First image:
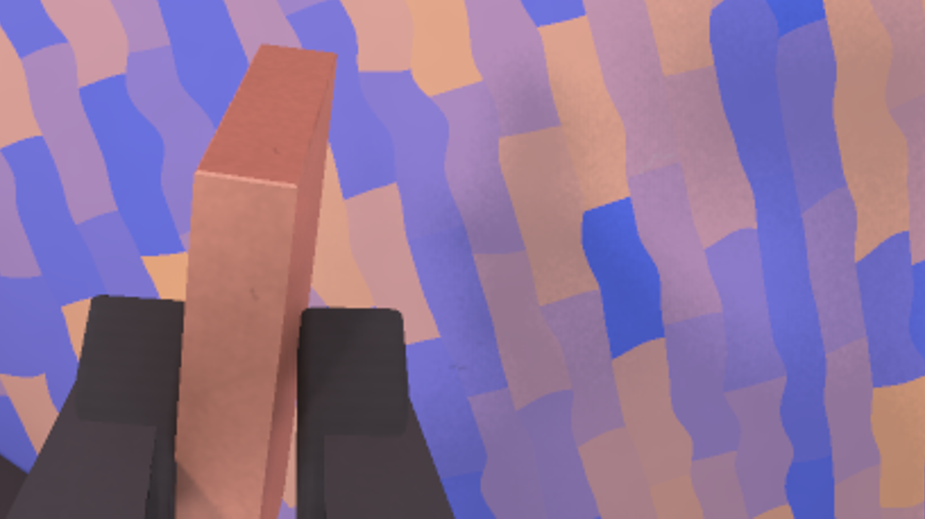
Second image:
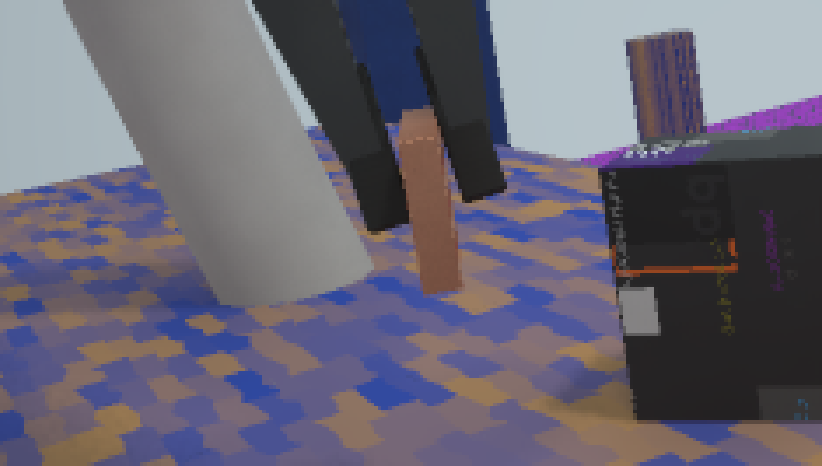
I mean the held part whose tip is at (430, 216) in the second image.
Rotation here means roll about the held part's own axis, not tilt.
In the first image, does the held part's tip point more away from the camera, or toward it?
toward

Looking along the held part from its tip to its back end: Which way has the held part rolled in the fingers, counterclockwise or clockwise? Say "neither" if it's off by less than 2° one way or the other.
clockwise

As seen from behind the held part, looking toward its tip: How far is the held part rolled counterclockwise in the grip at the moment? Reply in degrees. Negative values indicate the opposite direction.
8
